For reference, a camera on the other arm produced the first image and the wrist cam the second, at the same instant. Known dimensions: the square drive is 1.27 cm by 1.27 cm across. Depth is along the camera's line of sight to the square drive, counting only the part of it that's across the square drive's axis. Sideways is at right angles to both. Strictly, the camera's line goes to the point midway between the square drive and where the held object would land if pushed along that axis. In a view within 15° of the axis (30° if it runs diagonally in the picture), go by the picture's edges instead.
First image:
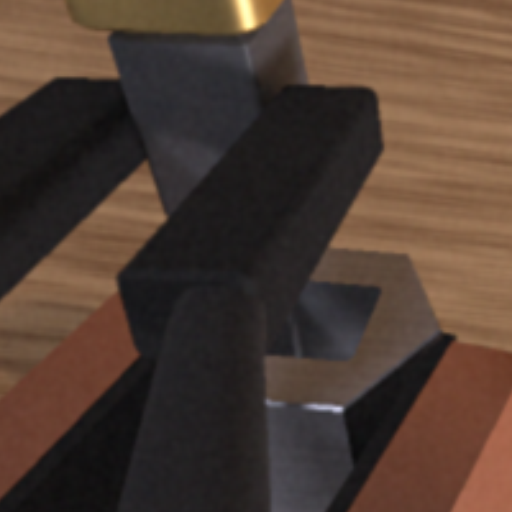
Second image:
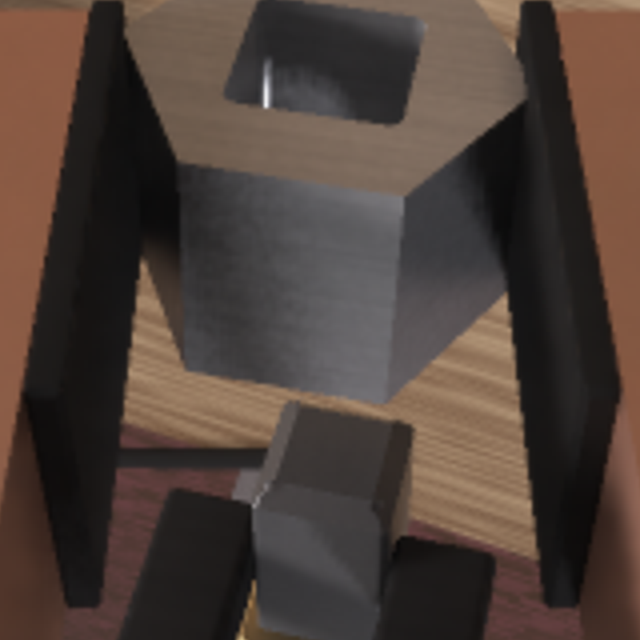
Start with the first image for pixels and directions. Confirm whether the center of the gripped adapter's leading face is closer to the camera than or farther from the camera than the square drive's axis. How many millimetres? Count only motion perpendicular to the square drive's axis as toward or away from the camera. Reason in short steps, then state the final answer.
The first image: leading end at [314, 318], square drive at [251, 196]
The second image: leading end at [317, 267], square drive at [335, 451]
Let g be the gap along the axis, d the offset away from the first image's camera, and s the offset to the right in the first image
s ≈ 3.3 mm
In the first image it looks 16.1 mm out along the axis: 0.83 g - 0.56 d + 0.01 s = 16.1
In the second image it looks 15.0 mm out along the axis: 0.61 g + 0.62 d + 0.5 s = 15.0
Solving: g = 20.4 mm, d = 1.5 mm
So: 1.5 mm farther
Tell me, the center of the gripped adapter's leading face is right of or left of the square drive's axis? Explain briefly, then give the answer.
Leading end at [314, 318], square drive at [251, 196]
Gap along the axis ≈ 20.5 mm
Pushed straight on, it lands at [282, 182]
Its miss has a component of 33.1 px right
Scale that way ≈ 10.01 px/mm
Offset = 33.1 / 10.01 = 3.3 mm
So: right
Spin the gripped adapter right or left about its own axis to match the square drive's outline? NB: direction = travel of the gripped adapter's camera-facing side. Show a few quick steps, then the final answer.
Across its leading end, its midline runs from [194, 308] to [434, 328]
Matched to the square drive, that would run from [191, 312] to [435, 323]
So it's rolled about 3° left
So: right
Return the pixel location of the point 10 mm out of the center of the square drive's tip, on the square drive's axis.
[270, 267]
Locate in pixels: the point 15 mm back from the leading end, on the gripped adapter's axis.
[331, 401]
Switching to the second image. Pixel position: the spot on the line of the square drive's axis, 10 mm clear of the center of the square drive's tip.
[335, 380]
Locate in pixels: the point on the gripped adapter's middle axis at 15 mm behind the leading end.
[323, 130]
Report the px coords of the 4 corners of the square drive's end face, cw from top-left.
[293, 396], [403, 418], [379, 510], [263, 486]
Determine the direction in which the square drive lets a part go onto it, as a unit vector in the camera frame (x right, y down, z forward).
[0.00, 0.73, 0.68]
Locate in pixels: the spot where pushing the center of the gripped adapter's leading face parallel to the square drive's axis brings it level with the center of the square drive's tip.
[317, 422]
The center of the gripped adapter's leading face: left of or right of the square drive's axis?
left
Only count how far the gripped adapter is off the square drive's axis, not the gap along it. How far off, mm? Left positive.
1.6 mm
